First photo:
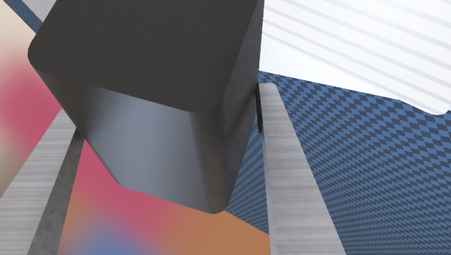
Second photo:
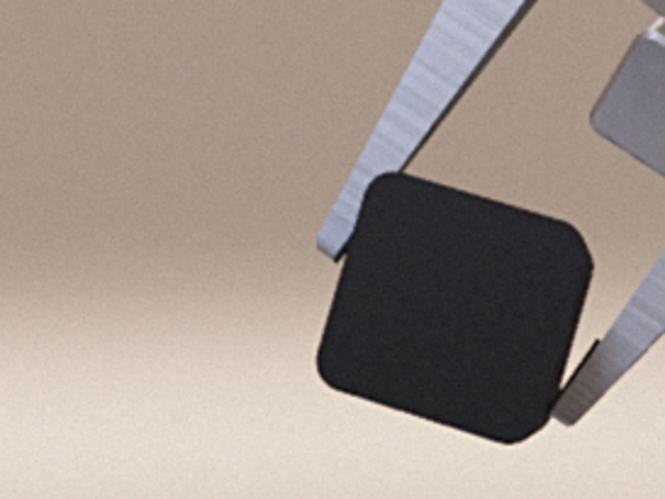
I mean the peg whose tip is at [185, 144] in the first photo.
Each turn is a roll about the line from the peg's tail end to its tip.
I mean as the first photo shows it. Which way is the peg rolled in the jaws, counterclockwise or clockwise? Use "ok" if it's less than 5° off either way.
Clockwise
